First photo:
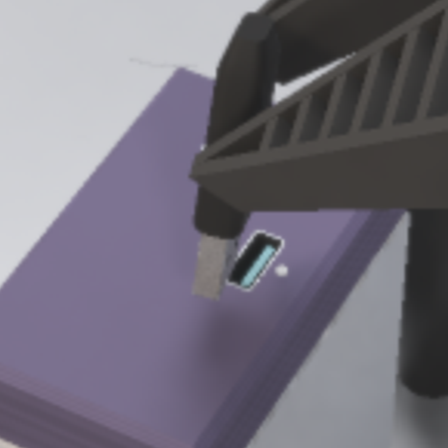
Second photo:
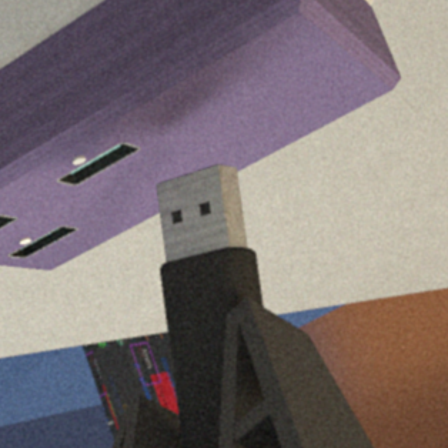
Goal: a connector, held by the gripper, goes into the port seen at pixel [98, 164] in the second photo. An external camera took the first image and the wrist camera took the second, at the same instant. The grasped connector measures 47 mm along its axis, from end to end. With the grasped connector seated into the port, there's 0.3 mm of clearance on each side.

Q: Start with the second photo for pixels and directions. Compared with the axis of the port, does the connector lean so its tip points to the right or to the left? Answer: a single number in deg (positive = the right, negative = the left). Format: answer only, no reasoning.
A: 12
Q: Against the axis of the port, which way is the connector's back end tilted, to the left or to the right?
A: left
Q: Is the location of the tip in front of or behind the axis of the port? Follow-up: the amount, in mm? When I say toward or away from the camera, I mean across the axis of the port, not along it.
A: 6.0 mm in front
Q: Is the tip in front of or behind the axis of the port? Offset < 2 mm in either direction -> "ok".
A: in front
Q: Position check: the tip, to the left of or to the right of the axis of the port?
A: right
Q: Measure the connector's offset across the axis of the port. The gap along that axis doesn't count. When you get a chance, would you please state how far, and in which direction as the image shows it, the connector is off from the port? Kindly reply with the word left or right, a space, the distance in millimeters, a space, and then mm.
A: right 13.1 mm
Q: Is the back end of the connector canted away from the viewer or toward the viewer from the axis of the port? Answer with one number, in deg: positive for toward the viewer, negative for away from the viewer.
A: -6
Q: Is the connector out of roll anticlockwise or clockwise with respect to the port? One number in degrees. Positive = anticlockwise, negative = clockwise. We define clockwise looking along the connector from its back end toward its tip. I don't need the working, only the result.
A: 12
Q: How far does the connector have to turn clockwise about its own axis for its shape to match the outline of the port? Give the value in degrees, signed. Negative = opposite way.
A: 12
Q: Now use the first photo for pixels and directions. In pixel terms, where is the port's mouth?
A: [253, 260]
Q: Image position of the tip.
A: [214, 278]
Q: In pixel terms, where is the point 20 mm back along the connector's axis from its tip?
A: [231, 172]
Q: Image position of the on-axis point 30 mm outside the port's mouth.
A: [260, 128]
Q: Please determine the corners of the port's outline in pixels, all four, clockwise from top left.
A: [257, 231], [284, 241], [249, 290], [222, 279]
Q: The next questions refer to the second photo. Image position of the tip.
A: [195, 175]
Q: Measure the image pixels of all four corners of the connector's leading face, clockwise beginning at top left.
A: [154, 183], [218, 163], [237, 166], [174, 186]
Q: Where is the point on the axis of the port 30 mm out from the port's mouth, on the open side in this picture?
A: [162, 347]
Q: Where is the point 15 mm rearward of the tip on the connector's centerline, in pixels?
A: [209, 277]
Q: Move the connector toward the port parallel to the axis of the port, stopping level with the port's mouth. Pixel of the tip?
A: [175, 120]
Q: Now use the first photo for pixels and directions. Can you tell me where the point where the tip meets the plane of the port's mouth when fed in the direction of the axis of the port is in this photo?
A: [212, 317]
